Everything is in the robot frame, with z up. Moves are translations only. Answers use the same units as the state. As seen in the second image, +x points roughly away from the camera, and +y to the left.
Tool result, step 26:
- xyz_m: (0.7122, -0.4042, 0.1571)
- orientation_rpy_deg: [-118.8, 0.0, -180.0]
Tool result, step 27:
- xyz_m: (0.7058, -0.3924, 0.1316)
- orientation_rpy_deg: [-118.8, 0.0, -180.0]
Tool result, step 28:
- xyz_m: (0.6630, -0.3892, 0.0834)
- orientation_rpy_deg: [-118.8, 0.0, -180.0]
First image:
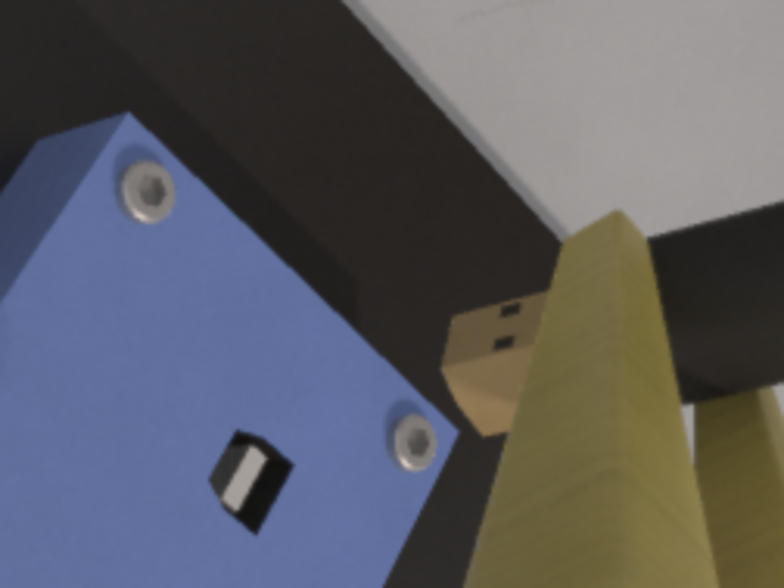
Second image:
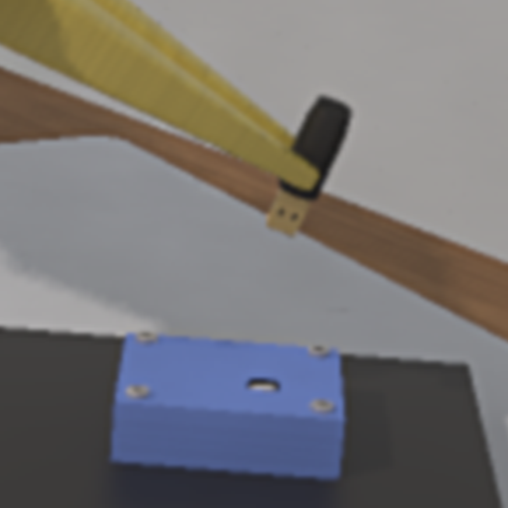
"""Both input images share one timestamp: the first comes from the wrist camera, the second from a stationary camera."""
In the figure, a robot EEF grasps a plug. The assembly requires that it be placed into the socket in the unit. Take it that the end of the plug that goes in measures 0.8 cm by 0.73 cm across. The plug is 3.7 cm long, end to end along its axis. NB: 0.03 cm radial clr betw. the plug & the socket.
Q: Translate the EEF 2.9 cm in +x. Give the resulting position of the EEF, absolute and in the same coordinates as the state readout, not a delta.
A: (0.6920, -0.3892, 0.0834)
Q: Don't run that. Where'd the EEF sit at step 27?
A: (0.7058, -0.3924, 0.1316)
